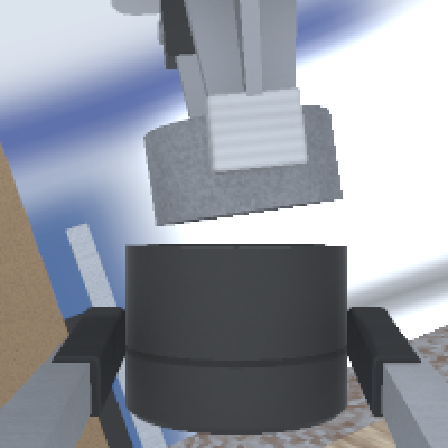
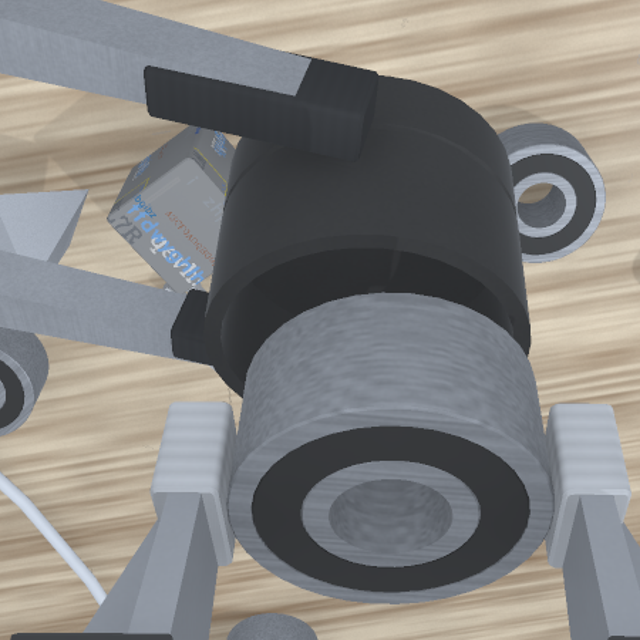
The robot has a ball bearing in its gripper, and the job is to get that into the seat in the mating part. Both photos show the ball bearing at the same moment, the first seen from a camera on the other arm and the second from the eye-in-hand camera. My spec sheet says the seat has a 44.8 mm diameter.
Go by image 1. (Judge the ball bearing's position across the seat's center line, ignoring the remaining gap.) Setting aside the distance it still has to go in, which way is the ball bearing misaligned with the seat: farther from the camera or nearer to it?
Farther
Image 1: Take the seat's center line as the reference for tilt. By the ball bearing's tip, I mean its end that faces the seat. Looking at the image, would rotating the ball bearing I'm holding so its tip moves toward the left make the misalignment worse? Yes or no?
No
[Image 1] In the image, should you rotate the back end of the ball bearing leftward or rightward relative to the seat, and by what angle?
Rightward, 8.2°
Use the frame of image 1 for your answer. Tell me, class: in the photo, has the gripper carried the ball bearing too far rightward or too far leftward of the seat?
It has carried it too far rightward.
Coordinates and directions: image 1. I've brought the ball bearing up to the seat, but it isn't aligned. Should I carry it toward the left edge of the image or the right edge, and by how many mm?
The left edge, 3.1 mm
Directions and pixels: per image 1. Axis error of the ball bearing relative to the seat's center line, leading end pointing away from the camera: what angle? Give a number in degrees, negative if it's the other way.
0.7
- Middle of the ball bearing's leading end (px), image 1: (249, 212)
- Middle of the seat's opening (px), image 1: (236, 245)
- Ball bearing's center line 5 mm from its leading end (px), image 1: (246, 191)
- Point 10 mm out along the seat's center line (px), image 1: (236, 201)
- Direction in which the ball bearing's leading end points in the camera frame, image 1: [0.14, 0.99, -0.02]
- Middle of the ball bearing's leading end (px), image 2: (390, 402)
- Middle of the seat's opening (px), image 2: (367, 348)
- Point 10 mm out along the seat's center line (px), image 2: (366, 402)
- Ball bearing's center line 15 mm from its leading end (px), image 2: (390, 482)
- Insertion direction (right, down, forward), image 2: [0.00, -0.76, 0.65]
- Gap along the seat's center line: 0.0076 m
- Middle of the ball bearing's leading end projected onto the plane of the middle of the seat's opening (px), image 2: (390, 362)
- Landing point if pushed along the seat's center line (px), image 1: (249, 245)
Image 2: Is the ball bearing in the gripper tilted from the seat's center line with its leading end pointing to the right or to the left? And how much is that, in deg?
Left, 0.2°
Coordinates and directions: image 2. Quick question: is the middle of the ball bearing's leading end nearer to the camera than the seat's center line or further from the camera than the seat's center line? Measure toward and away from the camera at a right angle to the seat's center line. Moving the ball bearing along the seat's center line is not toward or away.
Further
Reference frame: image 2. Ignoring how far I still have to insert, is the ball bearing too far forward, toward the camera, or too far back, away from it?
It's too far back.
